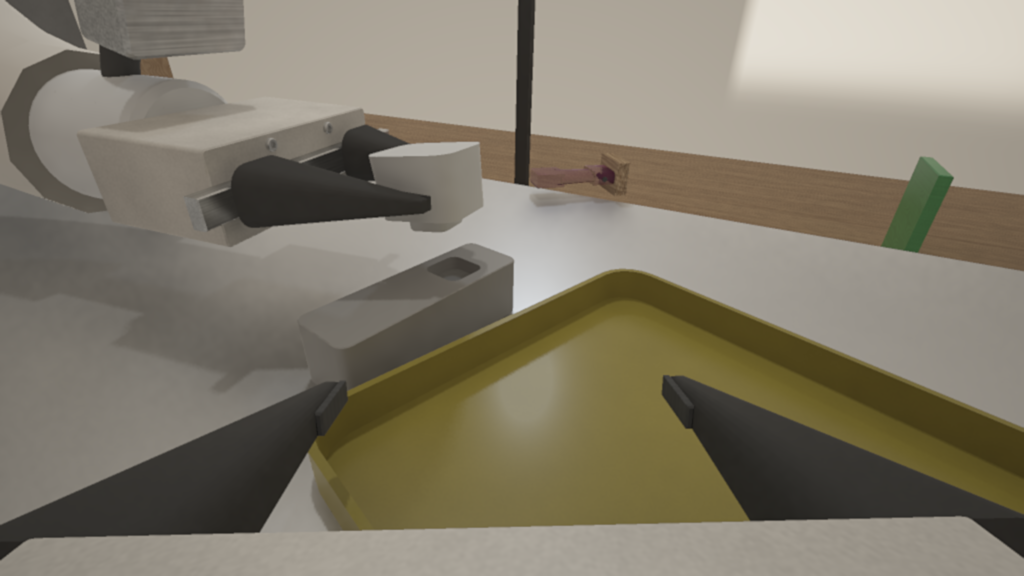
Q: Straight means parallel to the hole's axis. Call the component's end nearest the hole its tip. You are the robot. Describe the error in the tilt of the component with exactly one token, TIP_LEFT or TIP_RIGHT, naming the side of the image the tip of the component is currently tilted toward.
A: TIP_RIGHT
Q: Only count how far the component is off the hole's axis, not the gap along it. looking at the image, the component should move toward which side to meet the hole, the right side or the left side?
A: the right side
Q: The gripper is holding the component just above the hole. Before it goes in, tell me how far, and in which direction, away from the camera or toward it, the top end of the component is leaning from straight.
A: 5.7 degrees, away from the camera
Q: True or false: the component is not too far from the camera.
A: False
